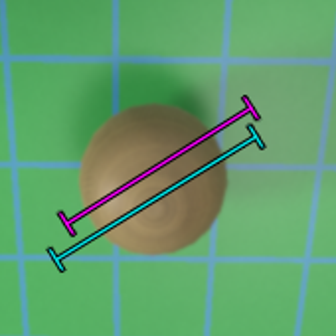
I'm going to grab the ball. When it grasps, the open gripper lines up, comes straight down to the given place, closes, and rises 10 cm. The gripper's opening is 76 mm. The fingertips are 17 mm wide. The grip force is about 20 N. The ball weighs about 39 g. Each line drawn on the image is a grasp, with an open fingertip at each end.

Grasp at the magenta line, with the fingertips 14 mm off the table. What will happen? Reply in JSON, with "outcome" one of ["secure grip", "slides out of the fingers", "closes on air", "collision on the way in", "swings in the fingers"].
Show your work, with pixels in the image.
Open fingertips: (66, 223) and (250, 108)
Way in: clear.
The fingers overlap it by 36 mm from their tips.
Width at the pads: 49 mm
Once gripped, the pads press on it head-on.
Weight: about 39 g
Center of mass: (153, 181), 1 mm horizontally from the middle of where it's gripped
The pads can hold that.
Answer: {"outcome": "secure grip"}
